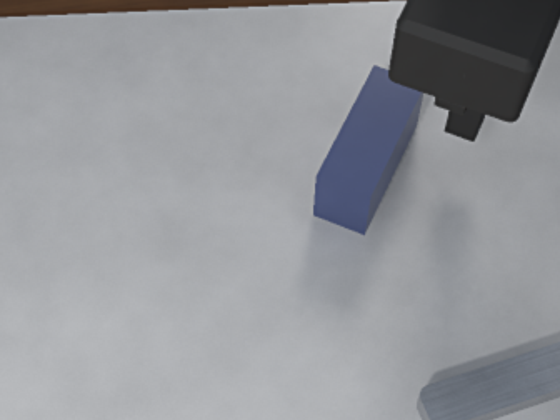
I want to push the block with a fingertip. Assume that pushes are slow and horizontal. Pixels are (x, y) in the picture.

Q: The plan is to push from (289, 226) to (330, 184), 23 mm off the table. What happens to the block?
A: It slides along with almost no turn.
